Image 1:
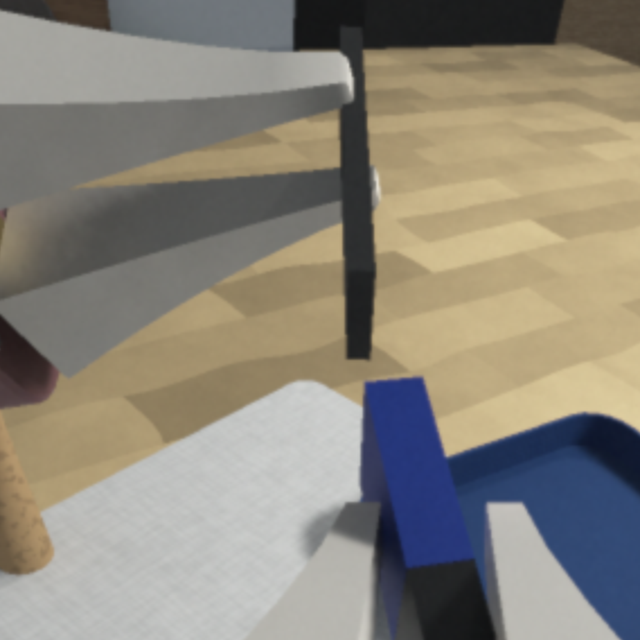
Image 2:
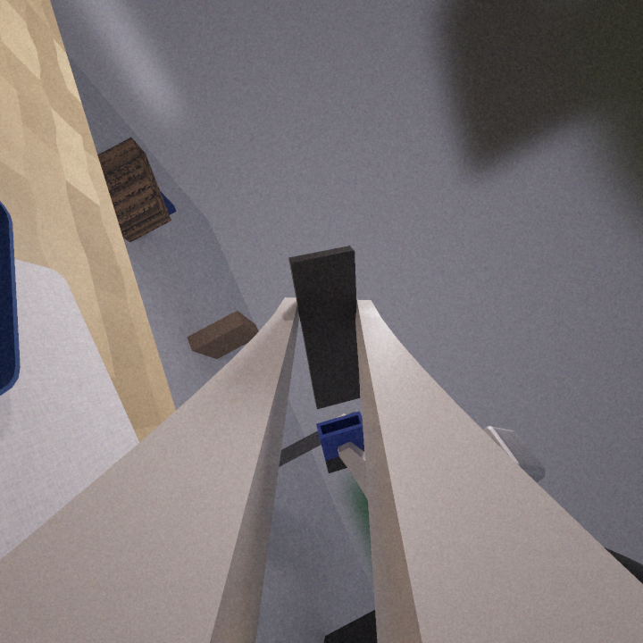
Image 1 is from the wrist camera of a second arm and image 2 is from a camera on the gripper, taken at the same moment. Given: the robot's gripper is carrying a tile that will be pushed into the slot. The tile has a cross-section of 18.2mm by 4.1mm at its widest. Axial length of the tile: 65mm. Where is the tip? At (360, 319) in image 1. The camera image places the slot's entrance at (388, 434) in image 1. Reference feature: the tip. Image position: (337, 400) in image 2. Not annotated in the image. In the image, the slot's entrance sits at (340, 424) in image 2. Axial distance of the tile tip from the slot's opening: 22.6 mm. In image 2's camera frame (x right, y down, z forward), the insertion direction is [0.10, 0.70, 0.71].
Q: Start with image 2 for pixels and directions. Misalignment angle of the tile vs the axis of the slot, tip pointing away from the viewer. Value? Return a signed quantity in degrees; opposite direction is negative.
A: -8
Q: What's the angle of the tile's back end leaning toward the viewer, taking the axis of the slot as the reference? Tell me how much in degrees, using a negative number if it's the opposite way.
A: -8
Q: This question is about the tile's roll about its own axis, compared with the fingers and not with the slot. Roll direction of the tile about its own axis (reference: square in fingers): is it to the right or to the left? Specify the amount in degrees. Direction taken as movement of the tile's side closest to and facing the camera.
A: right, 16°
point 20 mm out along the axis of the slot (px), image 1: (363, 331)
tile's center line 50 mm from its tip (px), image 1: (351, 122)
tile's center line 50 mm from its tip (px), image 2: (326, 298)
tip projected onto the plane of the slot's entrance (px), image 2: (340, 424)
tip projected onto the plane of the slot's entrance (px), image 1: (387, 434)
